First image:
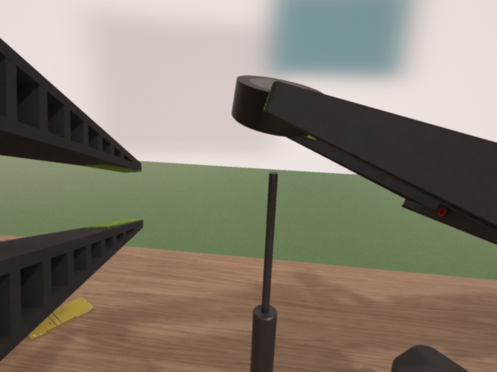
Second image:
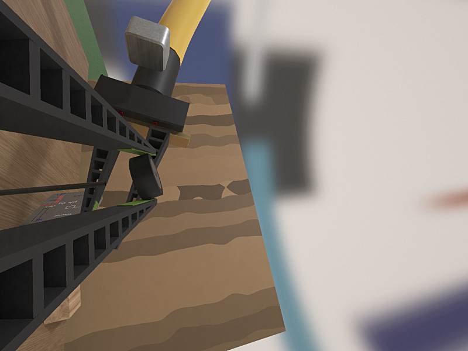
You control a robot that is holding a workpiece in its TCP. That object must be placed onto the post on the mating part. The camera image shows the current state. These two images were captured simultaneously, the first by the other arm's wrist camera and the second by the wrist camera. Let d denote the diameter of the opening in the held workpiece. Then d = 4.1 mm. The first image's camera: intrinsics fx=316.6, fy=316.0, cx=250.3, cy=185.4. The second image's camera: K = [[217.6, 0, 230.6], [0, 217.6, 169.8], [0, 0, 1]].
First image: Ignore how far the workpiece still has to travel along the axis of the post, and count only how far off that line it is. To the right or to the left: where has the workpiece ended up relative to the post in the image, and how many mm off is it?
To the left, 1.3 mm
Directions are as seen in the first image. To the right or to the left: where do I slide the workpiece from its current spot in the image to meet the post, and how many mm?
To the right, 1.3 mm
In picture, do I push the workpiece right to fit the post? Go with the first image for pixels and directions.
Yes
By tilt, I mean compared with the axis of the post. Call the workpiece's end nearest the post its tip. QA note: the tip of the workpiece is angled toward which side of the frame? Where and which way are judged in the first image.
Left
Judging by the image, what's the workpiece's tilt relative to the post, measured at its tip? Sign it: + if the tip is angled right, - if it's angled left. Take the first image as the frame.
-9°
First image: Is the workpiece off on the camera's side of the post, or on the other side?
the camera's side
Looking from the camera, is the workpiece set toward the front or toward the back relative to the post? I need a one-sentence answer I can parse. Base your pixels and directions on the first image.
It is set toward the front.
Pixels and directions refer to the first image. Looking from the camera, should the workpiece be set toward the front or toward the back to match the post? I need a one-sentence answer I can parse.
It should be set toward the back.
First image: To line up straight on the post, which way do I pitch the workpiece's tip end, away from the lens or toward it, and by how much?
Toward the lens, 11°
